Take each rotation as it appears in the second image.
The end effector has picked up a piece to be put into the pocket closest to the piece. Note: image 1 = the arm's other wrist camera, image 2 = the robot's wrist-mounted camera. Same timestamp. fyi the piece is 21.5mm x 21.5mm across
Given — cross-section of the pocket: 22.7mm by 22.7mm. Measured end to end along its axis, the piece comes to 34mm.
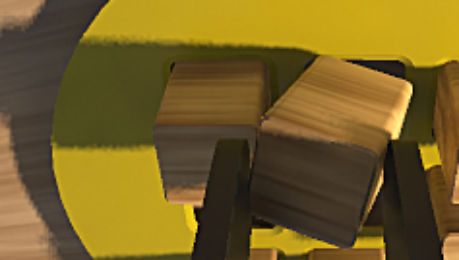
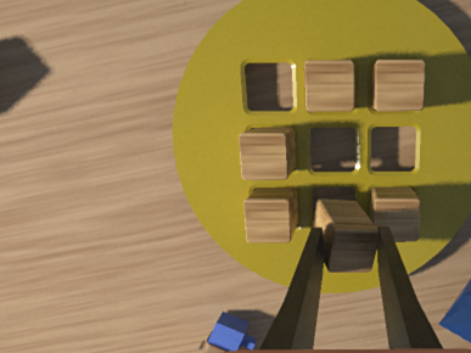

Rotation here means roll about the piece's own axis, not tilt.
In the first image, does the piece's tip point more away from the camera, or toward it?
away

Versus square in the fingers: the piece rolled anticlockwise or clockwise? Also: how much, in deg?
clockwise, 12.0°
